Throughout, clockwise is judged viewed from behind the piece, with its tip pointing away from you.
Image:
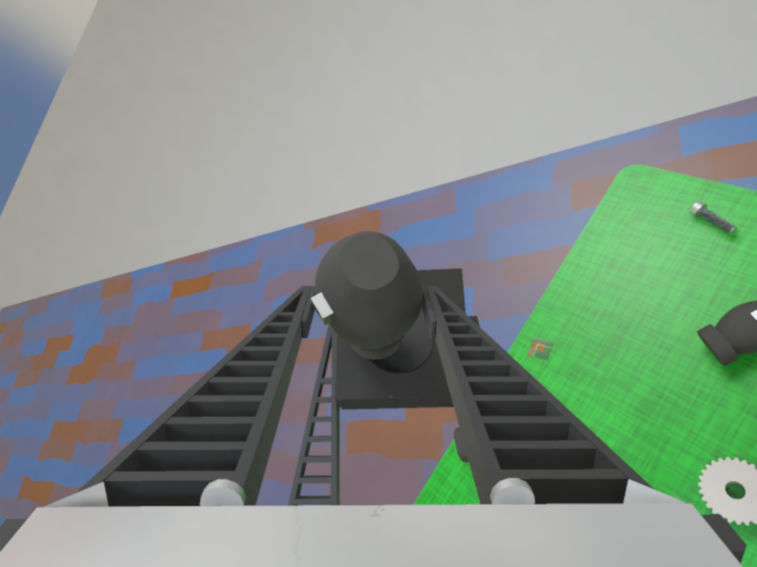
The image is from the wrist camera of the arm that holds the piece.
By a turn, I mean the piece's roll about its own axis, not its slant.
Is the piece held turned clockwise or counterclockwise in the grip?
Counterclockwise
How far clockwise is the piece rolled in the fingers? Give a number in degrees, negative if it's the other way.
-31
